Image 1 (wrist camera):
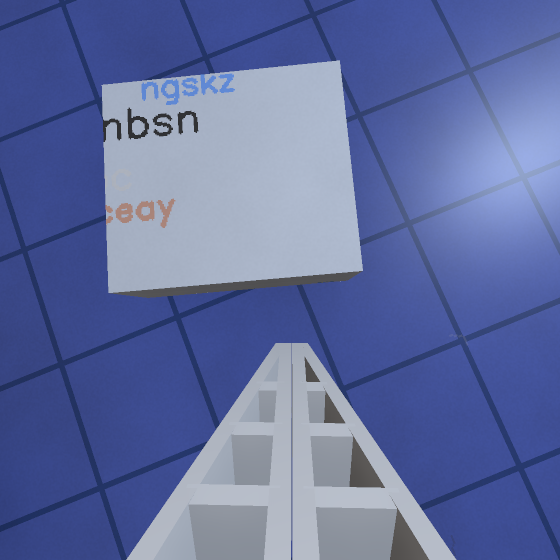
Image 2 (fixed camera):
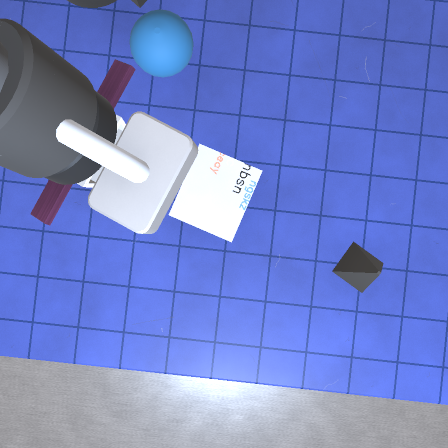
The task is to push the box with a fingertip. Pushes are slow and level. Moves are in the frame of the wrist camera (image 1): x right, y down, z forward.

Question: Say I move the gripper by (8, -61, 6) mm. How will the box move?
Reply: It slides, and turns counterclockwise by about 45° (seen from above).
